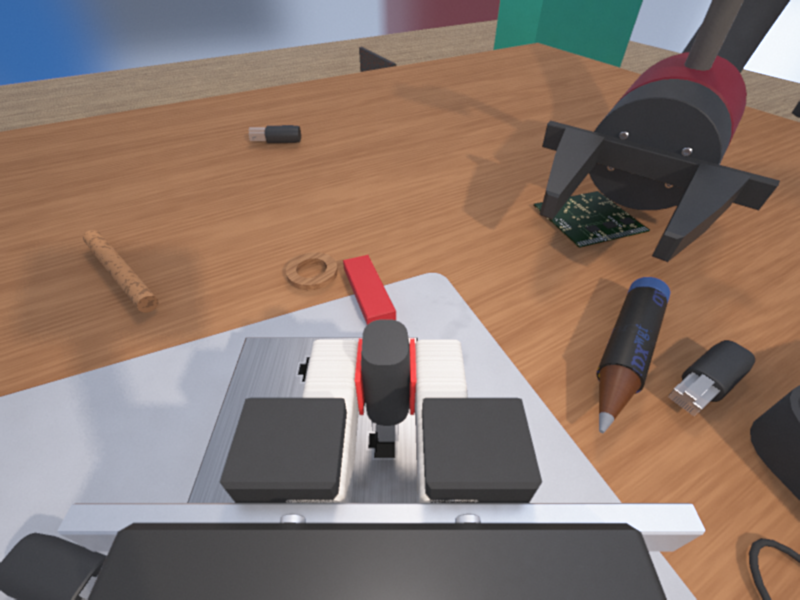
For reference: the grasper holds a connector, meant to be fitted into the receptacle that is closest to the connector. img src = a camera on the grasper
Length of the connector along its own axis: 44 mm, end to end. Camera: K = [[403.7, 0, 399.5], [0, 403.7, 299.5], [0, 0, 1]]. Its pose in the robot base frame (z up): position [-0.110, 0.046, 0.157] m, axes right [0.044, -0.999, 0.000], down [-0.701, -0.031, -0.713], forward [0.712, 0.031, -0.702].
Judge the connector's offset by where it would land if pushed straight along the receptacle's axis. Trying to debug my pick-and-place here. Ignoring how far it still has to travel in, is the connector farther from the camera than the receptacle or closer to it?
Farther
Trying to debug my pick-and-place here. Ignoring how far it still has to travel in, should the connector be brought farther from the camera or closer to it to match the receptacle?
Closer
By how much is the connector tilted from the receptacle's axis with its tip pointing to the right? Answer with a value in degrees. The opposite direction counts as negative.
0.2
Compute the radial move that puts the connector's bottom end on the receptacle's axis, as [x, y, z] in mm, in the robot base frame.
[-1.7, 1.4, 0.0]
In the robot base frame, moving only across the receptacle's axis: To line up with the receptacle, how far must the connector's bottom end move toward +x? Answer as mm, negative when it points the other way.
-1.7
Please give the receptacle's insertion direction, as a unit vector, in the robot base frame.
[0.00, 0.00, -1.00]
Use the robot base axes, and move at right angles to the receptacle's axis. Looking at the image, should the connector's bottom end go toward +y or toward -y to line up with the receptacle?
+y
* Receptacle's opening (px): (385, 440)
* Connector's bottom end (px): (389, 425)
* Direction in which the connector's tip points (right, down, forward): [0.00, 0.71, 0.70]
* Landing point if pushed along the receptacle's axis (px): (389, 436)
